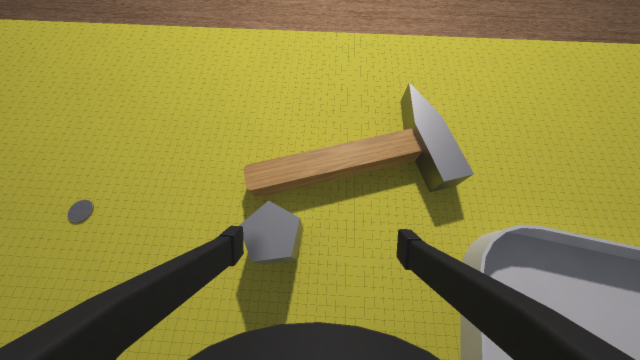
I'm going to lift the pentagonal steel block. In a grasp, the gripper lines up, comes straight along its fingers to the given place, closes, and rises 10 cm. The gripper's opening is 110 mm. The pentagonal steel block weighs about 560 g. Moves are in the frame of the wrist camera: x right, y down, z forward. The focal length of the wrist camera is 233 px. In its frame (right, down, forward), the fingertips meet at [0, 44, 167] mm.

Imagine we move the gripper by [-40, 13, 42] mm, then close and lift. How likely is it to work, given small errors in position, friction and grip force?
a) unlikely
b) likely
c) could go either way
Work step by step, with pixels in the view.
Open fingertips: [214, 242] and [336, 245]
Their height above the table: 18 mm
Way in: clear.
The fingers overlap it by 30 mm from their tips.
Width at the pads: 46 mm
Once gripped, the pads press on it about 20° from head-on.
Weight: about 560 g
Center of mass: [274, 235]
The pads can hold that.
Answer: b

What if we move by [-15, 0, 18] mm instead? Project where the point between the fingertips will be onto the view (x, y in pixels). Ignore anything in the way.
[301, 235]

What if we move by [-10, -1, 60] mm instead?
[309, 224]

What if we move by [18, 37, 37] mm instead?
[340, 272]

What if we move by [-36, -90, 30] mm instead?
[277, 126]

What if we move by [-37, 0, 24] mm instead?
[275, 234]

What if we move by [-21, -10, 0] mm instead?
[291, 228]

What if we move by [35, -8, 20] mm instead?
[363, 224]

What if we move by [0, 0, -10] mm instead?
[320, 245]
